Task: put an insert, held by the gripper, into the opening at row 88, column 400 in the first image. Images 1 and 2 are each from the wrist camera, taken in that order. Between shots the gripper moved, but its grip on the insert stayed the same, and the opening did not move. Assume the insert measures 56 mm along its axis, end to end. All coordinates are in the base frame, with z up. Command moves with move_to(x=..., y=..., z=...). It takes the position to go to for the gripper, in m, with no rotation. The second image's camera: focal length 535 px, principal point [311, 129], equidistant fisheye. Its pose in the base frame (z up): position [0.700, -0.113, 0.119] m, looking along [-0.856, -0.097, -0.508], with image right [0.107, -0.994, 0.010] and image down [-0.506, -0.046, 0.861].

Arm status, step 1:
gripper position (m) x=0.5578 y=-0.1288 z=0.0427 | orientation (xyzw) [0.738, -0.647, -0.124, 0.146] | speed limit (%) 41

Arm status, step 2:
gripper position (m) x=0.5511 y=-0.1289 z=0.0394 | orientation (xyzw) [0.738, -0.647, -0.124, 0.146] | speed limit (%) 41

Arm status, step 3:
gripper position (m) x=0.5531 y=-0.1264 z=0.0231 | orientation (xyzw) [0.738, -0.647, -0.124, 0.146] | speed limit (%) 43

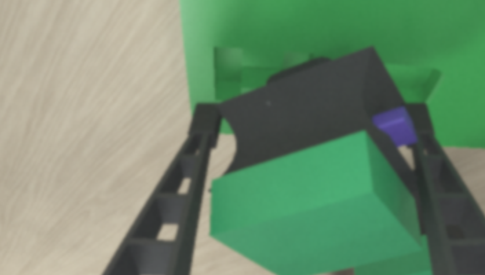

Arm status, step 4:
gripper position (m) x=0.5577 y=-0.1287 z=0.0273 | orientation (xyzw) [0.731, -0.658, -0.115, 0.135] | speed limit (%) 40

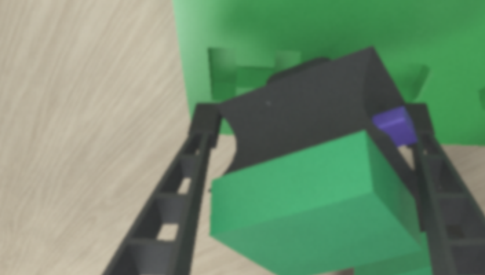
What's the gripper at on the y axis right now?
-0.1287 m

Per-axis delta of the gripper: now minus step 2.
x=0.0066 y=0.0002 z=-0.0121
